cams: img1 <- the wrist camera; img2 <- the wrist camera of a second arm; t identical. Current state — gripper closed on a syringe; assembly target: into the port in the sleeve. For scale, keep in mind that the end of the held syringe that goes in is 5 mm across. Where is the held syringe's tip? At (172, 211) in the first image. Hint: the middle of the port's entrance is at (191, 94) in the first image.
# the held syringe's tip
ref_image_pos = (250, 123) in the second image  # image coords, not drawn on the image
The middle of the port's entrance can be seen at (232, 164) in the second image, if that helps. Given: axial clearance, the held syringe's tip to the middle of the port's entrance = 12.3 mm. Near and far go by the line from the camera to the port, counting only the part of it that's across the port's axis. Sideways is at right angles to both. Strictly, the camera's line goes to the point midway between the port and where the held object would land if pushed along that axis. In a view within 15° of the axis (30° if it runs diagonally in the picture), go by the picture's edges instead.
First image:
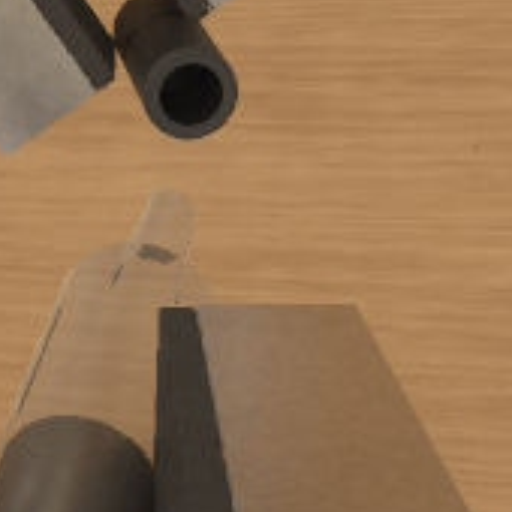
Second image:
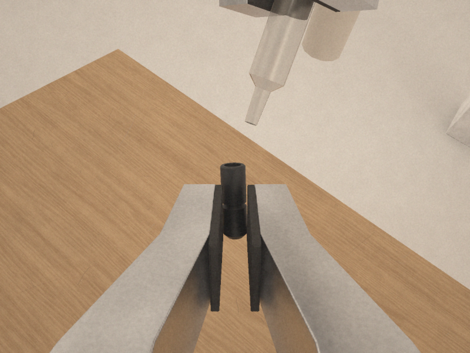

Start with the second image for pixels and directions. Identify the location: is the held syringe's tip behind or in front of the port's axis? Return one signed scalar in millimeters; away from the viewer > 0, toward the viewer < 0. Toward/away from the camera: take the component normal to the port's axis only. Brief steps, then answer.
The second image: leading end at (250, 123), port at (232, 164)
The first image: leading end at (172, 211), port at (191, 94)
Let g be the gap along the axis, d the offset away from the second image's camera, and s the offset to the right in the second image
s ≈ 6.0 mm
In the second image it looks 12.7 mm out along the axis: 0.98 g + 0.22 d - 0.01 s = 12.7
In the first image it looks 7.1 mm out along the axis: 0.31 g + 0.95 d + 0.08 s = 7.1
Solving: g = 12.4 mm, d = 2.9 mm
Answer: 2.9

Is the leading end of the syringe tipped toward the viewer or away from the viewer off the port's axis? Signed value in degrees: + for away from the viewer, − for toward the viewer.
0

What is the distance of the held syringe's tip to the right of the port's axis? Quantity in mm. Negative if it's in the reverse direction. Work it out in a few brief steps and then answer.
Leading end at (250, 123), port at (232, 164)
Gap along the axis ≈ 12.3 mm
Pushed straight in, it lands at (251, 162)
Its miss has a component of 19.0 px to the right
Scale that way ≈ 3.17 px/mm
Offset = 19.0 / 3.17 = 6.0 mm
Answer: 6.0
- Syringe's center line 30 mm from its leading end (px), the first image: (90, 446)
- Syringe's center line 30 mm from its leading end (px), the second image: (286, 25)
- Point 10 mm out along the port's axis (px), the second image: (231, 132)
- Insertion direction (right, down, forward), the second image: [0.04, 0.97, 0.25]
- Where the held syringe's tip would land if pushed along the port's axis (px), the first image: (151, 163)
